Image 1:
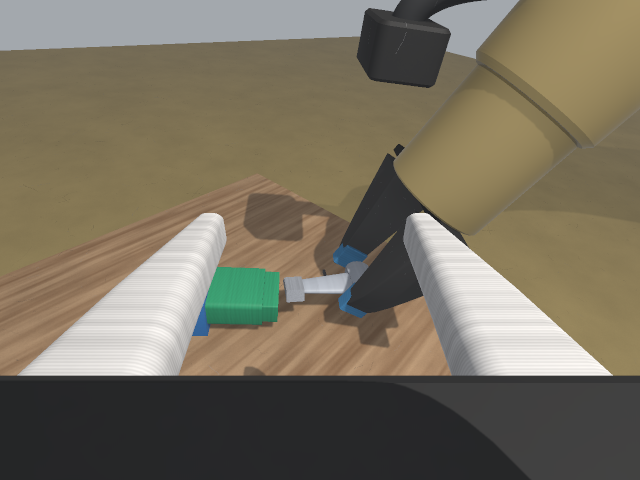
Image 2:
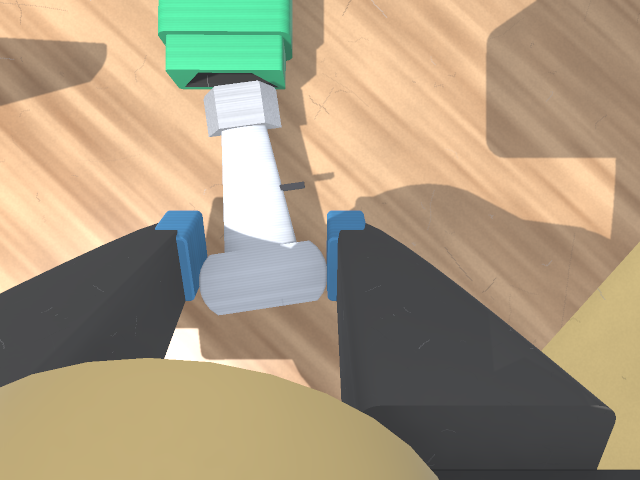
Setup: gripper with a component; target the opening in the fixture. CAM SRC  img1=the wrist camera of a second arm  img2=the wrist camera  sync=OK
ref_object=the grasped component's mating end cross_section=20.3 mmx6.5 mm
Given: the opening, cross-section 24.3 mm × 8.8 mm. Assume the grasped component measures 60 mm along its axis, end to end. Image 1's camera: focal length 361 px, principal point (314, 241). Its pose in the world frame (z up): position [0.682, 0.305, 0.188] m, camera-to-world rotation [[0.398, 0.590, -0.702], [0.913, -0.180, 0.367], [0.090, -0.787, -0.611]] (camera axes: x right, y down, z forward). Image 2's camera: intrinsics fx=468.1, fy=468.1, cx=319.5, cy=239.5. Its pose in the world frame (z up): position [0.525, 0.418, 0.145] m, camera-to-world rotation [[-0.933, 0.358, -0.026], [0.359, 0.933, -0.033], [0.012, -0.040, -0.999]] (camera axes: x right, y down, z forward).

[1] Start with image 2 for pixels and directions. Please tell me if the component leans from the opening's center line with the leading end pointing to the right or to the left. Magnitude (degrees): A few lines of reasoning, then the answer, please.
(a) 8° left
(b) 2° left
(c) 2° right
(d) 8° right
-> Leading end at (237, 87)
50 mm back along its center line: (264, 270)
If it were straight, that would be at (236, 272)
The difference has a component of 27.4 px to the right
At about 3.78 px/mm, that's 27.4 / 3.78 = 7.2 mm
Its back end leans asin(7.2 / 50) = 8° that way, so its leading end points to the left
Answer: a
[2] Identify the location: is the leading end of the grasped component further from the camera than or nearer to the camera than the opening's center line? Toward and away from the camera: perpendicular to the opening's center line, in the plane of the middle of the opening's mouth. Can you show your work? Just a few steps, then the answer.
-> Image 2: leading end at (237, 87), opening at (228, 80)
Image 1: leading end at (284, 287), opening at (278, 296)
Let g be the gap along the axis, d the offset away from image 2's camera, and s the offset to the right in image 2
s ≈ 2.5 mm
In image 2 it looks 1.7 mm out along the axis: 0.93 g + 0.35 d = 1.7
In image 1 it looks -5.6 mm across the axis (down is positive): 0.8 d - 0.6 s = -5.6
Solving: g = 3.8 mm, d = -5.1 mm
Answer: nearer
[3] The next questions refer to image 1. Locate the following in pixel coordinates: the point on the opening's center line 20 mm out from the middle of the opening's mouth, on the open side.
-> (309, 297)
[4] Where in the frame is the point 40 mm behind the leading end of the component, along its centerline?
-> (344, 283)
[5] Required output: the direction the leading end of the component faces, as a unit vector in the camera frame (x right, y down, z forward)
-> [-0.98, 0.04, -0.21]
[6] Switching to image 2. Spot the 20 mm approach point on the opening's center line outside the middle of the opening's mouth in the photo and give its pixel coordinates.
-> (227, 150)
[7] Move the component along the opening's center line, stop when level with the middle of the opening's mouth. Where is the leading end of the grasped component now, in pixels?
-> (237, 73)
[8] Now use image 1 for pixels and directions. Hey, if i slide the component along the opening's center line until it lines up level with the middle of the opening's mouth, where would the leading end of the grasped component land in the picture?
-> (279, 287)
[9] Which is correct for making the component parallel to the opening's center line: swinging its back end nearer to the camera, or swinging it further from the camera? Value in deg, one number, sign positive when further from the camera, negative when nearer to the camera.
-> -6
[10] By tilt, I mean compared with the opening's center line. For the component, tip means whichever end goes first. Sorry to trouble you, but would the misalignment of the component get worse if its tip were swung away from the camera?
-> No
